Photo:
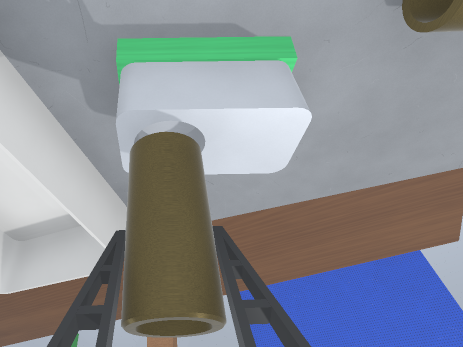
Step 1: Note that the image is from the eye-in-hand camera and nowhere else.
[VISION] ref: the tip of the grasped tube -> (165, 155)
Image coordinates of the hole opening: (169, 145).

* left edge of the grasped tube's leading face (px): (129, 157)
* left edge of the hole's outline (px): (134, 146)
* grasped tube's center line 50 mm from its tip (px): (169, 248)
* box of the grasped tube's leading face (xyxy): [129, 131, 201, 176]
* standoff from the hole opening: 11.6 mm
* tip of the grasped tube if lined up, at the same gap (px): (170, 161)
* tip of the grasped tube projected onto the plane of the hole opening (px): (164, 139)
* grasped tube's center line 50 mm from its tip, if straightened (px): (169, 249)

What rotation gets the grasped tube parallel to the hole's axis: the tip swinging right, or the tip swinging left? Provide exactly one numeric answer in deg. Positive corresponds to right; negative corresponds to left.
0

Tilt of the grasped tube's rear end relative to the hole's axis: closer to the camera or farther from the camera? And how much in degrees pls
closer, 1 degree

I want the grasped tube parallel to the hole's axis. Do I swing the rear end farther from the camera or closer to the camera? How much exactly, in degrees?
farther, 1 degree

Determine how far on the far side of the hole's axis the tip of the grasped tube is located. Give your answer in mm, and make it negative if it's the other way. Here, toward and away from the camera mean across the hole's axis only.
-5.5

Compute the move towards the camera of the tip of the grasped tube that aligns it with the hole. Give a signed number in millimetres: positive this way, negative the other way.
-5.5

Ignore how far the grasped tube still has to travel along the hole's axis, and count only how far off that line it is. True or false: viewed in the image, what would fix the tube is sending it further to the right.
True

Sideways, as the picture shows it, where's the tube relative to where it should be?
Too far left
